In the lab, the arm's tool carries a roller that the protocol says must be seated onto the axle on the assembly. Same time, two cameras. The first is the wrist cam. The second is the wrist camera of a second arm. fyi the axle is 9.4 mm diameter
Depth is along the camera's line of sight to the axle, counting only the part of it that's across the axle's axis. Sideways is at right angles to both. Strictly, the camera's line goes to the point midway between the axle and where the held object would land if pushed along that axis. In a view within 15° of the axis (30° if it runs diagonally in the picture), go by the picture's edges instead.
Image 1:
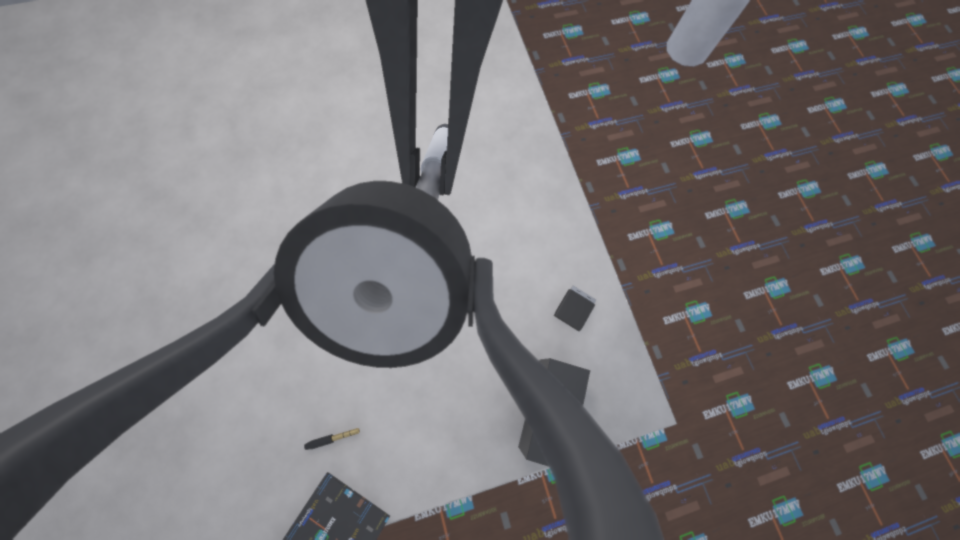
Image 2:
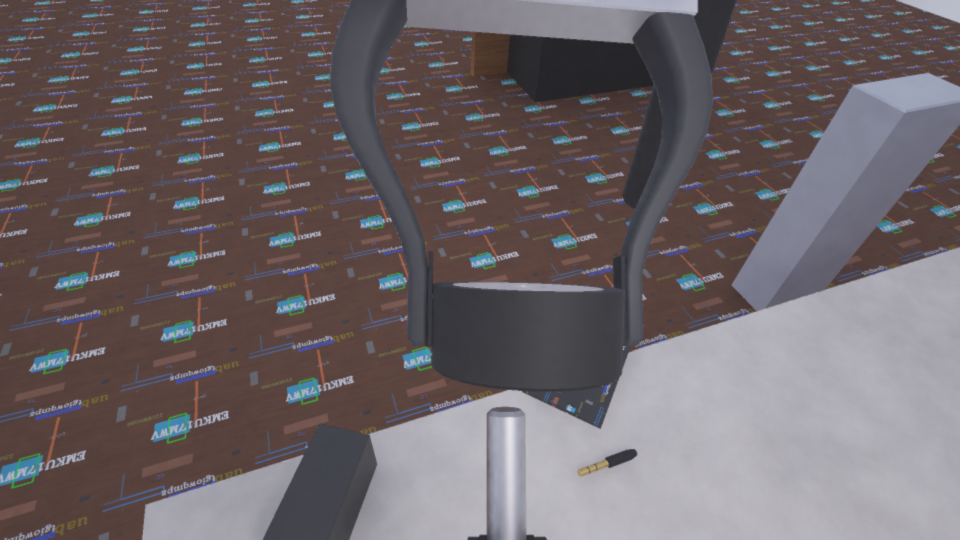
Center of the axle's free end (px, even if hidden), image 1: (415, 231)
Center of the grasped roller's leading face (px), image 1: (392, 259)
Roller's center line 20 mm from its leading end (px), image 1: (373, 295)
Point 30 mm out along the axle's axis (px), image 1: (395, 291)
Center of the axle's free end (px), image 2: (505, 409)
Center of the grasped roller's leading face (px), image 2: (524, 367)
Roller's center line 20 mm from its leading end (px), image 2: (527, 289)
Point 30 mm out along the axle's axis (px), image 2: (505, 286)
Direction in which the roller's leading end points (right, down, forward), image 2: [-0.03, 1.00, 0.02]
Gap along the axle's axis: 10 mm
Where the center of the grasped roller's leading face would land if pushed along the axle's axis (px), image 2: (525, 405)
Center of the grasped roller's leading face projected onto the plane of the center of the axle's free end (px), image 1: (399, 243)
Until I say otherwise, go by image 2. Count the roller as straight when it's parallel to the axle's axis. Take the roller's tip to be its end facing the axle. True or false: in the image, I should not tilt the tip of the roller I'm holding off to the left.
True
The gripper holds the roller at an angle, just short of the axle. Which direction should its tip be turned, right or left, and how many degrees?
Right, 2 degrees
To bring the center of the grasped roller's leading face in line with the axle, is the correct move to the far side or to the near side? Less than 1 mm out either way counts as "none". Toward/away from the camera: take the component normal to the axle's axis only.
Near side
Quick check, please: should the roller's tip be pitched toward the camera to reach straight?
Yes
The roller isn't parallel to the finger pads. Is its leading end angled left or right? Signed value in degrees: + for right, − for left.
-1
